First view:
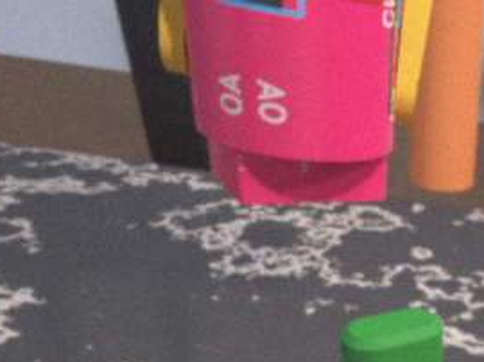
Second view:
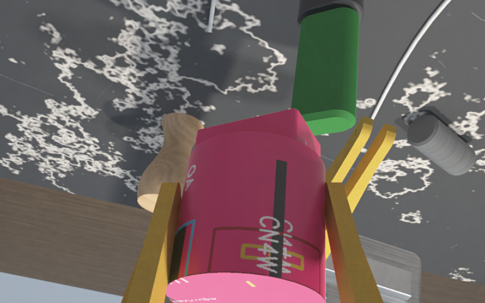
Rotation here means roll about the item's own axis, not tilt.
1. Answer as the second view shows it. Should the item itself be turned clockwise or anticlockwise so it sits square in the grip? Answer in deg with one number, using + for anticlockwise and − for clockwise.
-26

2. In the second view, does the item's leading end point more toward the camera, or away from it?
away
